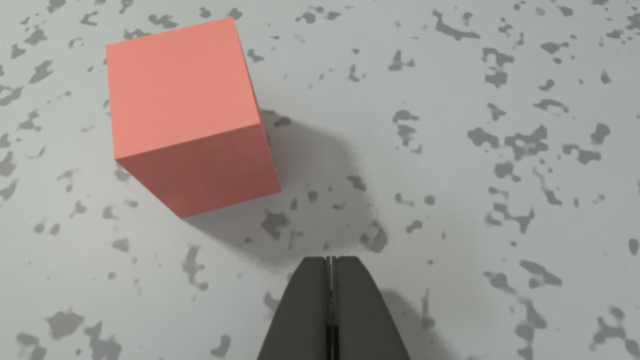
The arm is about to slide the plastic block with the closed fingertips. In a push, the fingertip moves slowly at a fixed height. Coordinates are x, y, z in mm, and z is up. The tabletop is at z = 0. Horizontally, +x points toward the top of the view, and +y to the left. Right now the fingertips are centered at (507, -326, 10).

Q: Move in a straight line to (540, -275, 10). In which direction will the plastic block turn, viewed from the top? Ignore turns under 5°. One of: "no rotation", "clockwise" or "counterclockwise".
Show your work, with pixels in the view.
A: The push goes from (331, 277) to (167, 171).
In the view, it goes mostly left.
The center of mass is at (204, 127). Projected to the push's height, it's at (214, 146).
The push's line passes below the center of mass.
Pushing left, below the center of mass, turns it clockwise.
Answer: clockwise
